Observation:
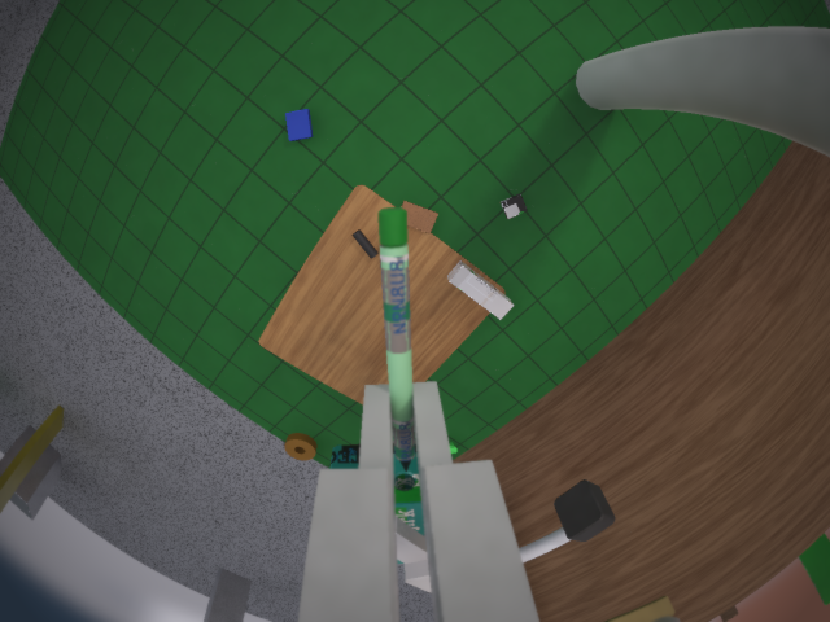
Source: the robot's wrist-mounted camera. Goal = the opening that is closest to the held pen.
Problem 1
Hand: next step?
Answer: Swing the held pen's tail end 6 deg toward the camera, pivoting on its leading end. Shift the held pen 1 mm left and 1 mm away from the camera. Then slide it straight in.
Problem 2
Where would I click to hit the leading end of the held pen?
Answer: [406, 470]
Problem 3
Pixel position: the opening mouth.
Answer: [404, 481]
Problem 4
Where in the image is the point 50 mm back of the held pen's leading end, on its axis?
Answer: [400, 383]
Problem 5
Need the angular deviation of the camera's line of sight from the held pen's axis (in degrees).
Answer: 40 deg
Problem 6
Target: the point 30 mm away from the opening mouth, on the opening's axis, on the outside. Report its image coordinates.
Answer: [401, 443]
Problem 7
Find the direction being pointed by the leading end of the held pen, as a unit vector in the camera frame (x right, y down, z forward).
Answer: [0.02, 0.91, 0.41]
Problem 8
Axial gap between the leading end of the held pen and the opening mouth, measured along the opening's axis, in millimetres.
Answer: 10 mm
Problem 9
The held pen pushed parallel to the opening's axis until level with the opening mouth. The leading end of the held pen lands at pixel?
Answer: [406, 482]
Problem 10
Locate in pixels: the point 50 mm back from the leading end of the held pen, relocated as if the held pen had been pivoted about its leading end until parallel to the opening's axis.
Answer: [401, 392]
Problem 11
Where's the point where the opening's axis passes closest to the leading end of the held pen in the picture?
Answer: [403, 469]
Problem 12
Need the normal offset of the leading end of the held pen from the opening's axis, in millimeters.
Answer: 1 mm
